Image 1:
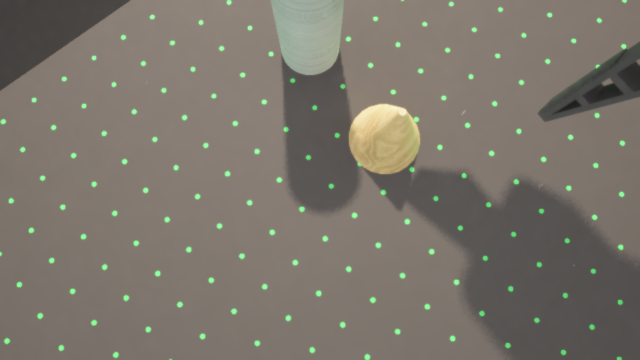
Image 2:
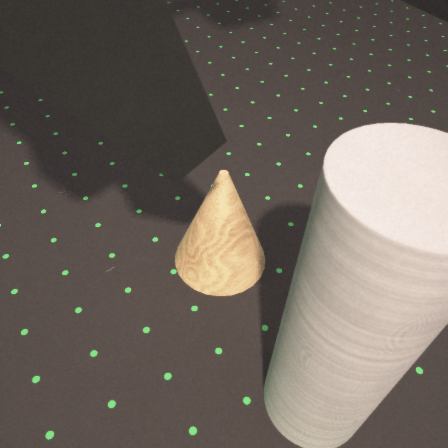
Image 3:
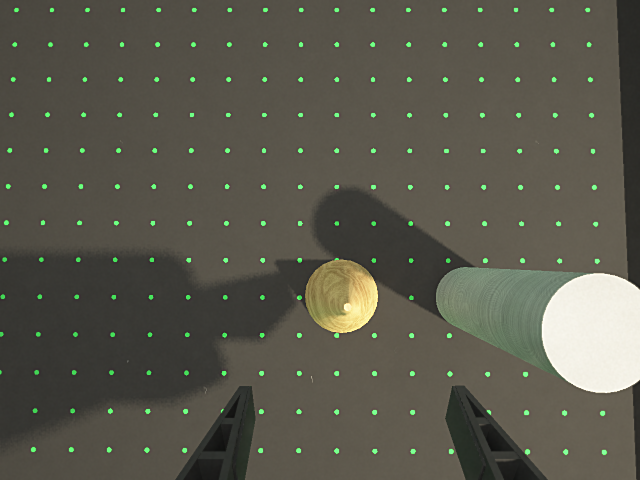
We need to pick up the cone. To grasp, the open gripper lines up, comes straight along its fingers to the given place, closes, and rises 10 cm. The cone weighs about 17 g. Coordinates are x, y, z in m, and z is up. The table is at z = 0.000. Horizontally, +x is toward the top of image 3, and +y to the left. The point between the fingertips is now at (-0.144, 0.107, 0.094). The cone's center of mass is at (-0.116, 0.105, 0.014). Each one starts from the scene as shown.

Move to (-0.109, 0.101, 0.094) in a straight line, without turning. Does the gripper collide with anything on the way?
No.

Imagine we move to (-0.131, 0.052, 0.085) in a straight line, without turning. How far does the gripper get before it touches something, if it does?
About 0.028 m

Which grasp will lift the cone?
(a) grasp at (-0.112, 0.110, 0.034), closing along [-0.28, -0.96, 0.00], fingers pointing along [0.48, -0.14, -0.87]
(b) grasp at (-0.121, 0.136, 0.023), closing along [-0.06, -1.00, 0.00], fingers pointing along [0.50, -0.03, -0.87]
(a)

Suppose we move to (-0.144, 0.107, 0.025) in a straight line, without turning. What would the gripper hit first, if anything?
Nothing

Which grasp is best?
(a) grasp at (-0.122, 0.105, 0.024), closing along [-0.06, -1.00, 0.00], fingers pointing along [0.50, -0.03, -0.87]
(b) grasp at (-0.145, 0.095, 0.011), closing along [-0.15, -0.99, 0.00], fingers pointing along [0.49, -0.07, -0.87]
(a)
